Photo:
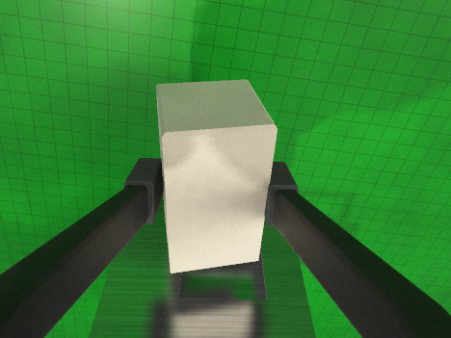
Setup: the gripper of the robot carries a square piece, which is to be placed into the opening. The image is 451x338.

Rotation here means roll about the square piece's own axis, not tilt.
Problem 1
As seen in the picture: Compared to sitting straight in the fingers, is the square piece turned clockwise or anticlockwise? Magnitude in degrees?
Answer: 11° anticlockwise

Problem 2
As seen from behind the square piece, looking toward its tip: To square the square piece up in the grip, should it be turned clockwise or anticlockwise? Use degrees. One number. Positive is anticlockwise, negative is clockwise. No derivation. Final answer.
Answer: -11

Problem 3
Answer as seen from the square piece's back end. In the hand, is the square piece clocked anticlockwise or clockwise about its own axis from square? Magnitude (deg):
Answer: 11° anticlockwise

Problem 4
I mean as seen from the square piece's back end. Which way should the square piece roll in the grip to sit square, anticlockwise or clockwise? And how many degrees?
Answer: 11° clockwise
